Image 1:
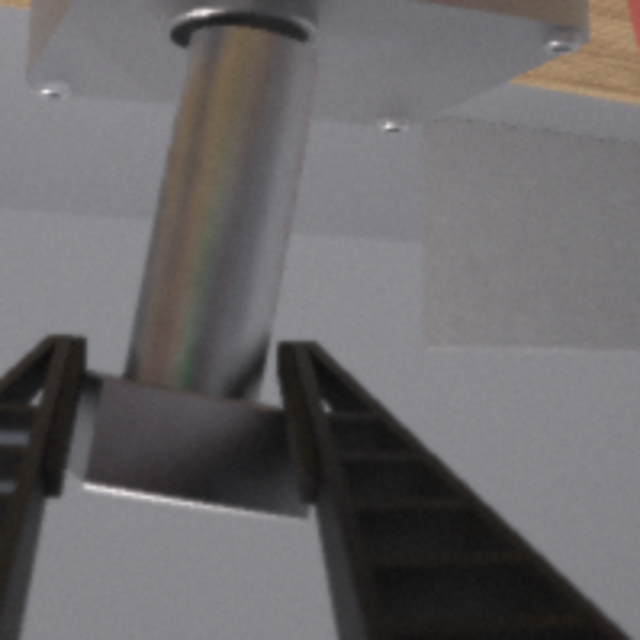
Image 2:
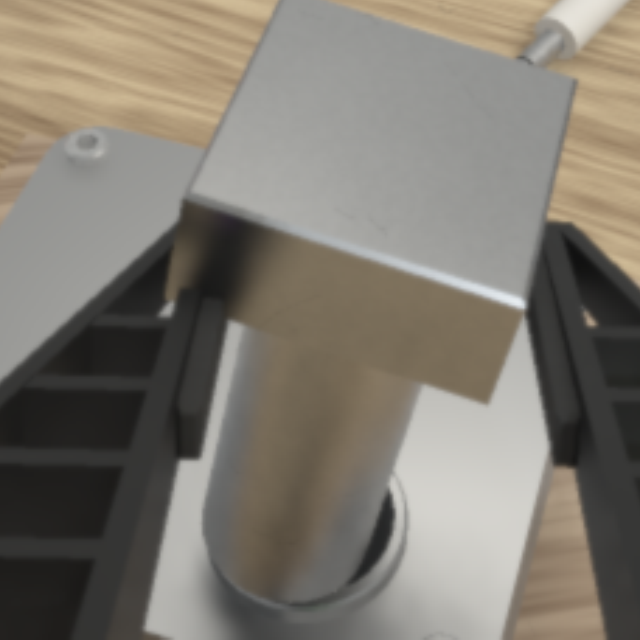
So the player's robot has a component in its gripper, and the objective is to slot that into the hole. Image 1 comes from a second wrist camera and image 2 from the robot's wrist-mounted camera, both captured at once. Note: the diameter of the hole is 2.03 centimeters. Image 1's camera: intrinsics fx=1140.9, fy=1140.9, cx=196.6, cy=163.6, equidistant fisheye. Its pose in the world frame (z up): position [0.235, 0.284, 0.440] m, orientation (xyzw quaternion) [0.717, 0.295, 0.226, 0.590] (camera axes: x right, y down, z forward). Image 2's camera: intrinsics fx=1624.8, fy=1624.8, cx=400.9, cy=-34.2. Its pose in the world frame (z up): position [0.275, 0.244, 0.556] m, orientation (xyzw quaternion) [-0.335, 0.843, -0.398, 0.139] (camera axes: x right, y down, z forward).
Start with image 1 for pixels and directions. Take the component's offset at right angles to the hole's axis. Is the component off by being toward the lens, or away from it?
Toward the lens, 2.7 mm.
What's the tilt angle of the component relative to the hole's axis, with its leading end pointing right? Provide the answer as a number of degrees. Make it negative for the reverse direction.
10
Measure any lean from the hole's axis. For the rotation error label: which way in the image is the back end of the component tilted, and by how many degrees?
Left, 10°
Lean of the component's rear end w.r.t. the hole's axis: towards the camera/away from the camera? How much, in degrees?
1° away
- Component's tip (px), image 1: (255, 49)
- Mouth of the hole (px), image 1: (239, 37)
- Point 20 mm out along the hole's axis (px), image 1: (237, 171)
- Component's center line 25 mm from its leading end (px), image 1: (223, 219)
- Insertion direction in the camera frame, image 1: [0.02, -0.98, 0.20]
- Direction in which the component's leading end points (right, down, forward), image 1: [0.19, -0.96, 0.18]
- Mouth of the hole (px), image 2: (307, 514)
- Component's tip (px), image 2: (285, 523)
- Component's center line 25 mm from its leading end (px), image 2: (323, 389)
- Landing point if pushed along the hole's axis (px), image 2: (286, 536)
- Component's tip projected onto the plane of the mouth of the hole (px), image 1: (255, 31)
